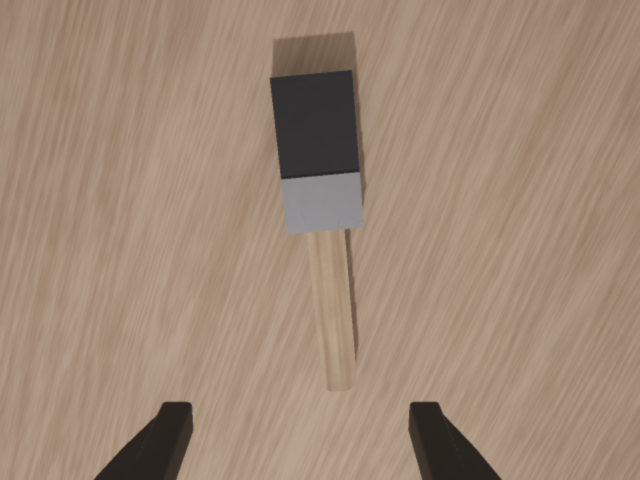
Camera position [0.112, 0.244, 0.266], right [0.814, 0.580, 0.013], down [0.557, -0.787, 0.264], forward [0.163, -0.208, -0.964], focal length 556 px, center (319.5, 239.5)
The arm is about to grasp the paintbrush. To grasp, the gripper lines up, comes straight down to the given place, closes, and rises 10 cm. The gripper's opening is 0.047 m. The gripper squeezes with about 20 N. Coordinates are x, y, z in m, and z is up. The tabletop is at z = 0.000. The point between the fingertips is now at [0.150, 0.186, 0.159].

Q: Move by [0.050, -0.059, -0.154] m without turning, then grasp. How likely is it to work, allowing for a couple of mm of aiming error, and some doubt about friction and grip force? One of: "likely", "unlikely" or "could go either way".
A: likely

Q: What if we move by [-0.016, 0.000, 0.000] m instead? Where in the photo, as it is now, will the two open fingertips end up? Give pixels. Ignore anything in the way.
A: [130, 379] and [350, 379]

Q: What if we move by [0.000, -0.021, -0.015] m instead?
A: [161, 441] and [347, 441]
